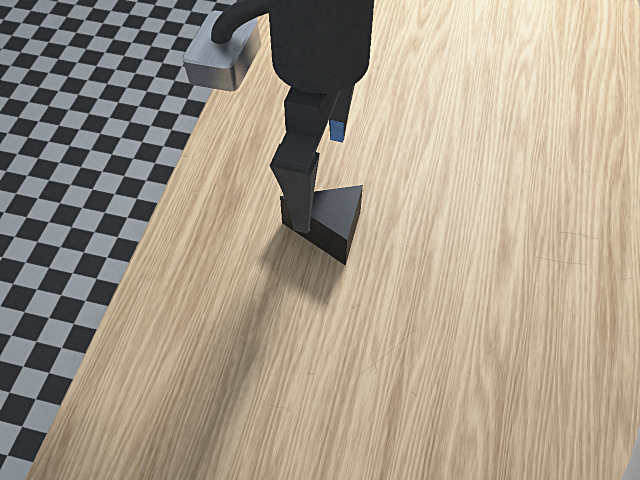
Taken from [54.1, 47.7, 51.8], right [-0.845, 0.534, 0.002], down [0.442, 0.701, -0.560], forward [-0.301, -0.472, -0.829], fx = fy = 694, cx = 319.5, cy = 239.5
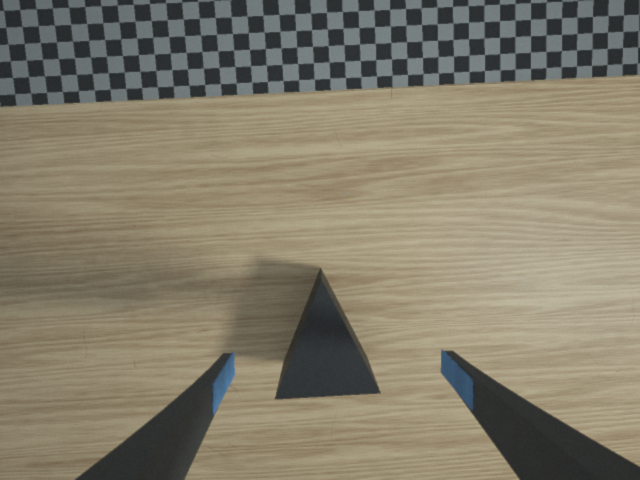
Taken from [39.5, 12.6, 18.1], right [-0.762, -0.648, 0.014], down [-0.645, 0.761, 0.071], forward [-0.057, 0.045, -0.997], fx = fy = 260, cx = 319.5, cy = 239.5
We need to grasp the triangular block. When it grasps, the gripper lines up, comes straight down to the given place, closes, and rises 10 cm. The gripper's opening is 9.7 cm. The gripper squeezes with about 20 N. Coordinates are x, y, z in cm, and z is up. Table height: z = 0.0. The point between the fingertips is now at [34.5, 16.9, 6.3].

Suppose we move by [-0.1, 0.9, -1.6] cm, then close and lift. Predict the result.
The fingers miss it, and close on air.

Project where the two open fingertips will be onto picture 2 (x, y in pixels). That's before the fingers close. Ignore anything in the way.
[233, 361] and [416, 359]

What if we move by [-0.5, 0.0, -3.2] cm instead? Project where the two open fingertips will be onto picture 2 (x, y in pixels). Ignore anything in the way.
[258, 338] and [421, 336]

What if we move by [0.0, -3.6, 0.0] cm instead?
[283, 305] and [492, 303]

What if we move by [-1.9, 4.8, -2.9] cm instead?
[222, 416] and [386, 414]

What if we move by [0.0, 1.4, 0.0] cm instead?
[215, 385] and [420, 382]

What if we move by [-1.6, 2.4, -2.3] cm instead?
[242, 391] and [414, 388]

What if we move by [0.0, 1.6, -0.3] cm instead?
[215, 385] and [415, 382]

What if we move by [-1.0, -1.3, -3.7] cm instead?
[279, 324] and [438, 323]
